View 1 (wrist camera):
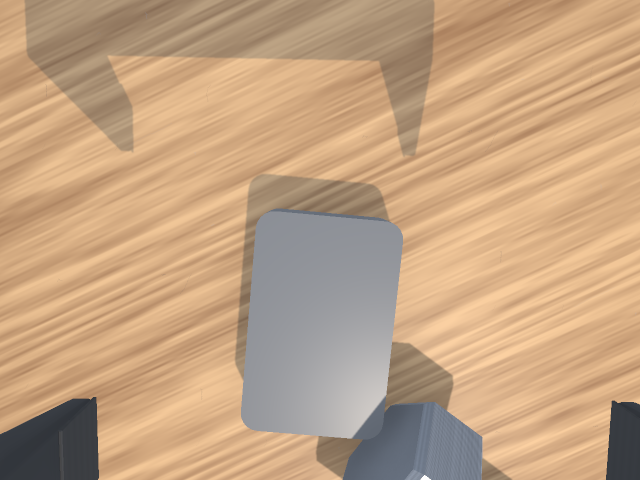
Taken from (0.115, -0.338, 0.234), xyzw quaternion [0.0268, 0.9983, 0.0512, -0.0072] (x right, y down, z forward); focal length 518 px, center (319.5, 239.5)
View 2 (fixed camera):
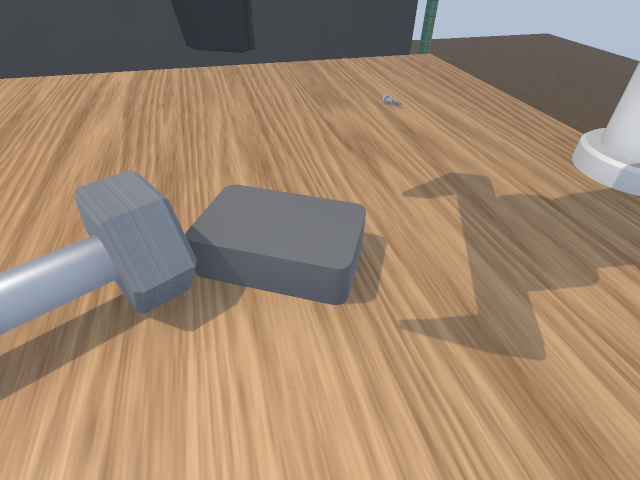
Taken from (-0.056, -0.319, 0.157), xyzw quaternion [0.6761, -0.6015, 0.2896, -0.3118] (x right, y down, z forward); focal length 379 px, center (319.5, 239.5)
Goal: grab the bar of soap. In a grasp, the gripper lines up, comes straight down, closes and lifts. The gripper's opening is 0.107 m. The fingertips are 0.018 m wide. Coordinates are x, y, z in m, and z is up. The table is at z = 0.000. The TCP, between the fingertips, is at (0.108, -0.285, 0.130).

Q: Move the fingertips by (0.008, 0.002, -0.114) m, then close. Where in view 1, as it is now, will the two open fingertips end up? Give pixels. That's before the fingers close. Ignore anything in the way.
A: (189, 314) and (438, 317)

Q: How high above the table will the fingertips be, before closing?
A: 0.016 m

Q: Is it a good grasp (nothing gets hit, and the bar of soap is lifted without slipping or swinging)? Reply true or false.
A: true
